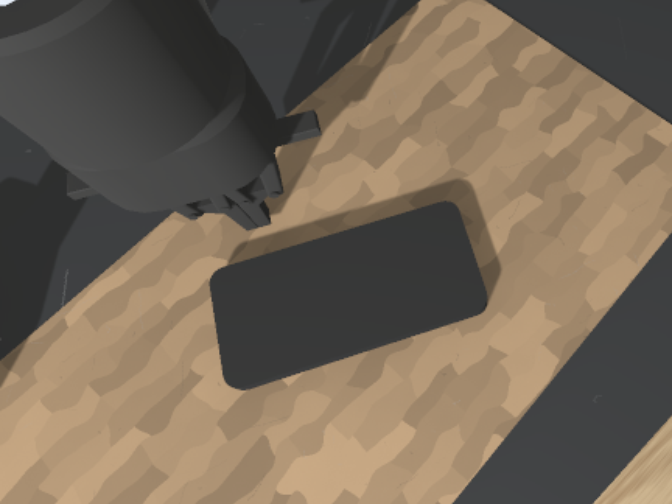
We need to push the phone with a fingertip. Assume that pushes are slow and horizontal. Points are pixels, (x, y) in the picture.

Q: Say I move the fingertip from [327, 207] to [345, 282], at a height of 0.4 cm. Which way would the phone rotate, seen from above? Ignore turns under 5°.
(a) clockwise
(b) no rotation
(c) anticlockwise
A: b
